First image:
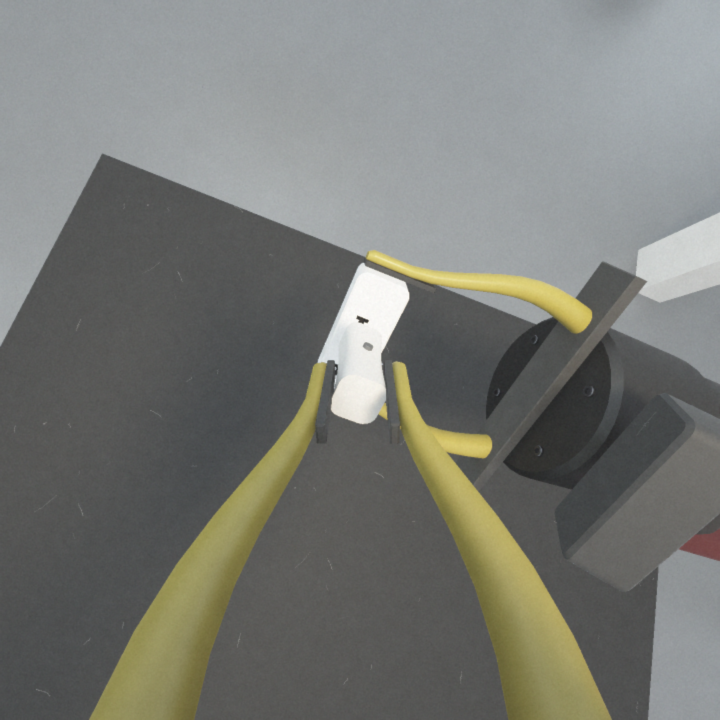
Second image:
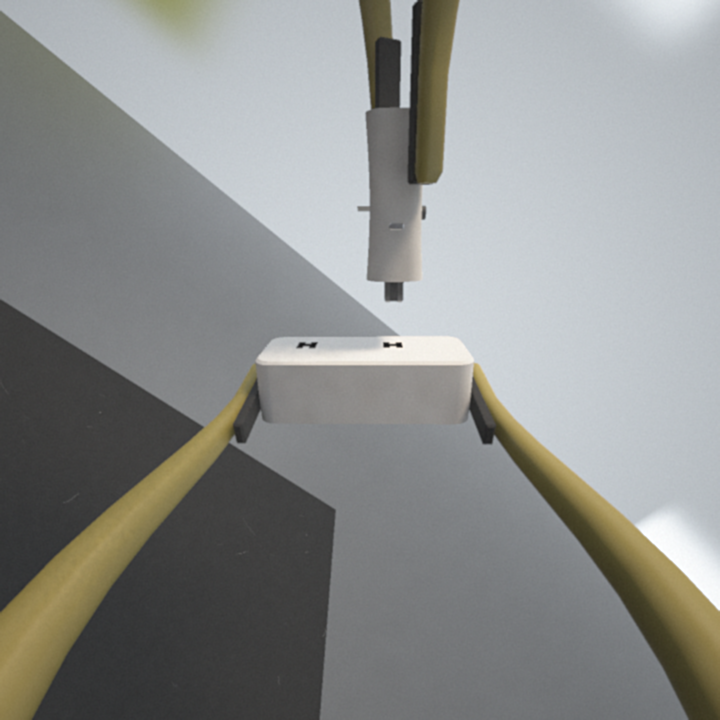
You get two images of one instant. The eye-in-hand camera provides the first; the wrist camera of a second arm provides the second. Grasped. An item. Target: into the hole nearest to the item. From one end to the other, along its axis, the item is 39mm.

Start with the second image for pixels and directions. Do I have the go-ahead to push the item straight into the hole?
Yes. It's lined up and straight, so push it straight in.
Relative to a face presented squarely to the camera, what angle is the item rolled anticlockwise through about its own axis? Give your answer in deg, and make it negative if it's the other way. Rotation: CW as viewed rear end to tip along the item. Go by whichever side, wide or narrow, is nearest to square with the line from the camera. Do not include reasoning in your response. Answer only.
3.3
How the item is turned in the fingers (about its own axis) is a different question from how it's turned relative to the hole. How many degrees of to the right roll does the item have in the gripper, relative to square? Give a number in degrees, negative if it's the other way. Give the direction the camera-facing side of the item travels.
-24.0
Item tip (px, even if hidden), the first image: [360, 336]
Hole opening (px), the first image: [360, 323]
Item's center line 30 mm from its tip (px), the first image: [358, 381]
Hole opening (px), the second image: [392, 344]
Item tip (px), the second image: [393, 300]
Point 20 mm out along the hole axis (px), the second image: [394, 265]
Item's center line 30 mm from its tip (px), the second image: [395, 165]
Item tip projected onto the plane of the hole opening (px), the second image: [392, 344]
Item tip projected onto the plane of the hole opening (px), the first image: [360, 323]
